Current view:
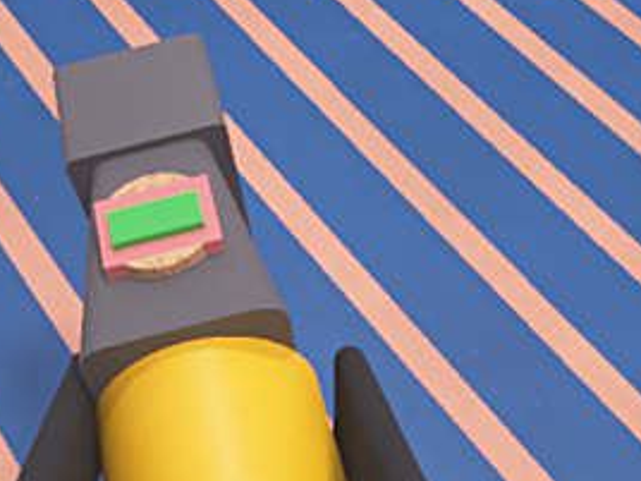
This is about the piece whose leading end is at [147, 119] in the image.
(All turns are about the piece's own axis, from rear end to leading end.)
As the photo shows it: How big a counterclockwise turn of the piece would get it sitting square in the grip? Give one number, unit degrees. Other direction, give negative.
-9
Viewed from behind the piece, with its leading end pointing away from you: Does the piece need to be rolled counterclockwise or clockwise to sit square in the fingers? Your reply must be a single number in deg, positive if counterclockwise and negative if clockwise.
-9
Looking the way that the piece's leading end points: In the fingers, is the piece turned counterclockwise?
Yes
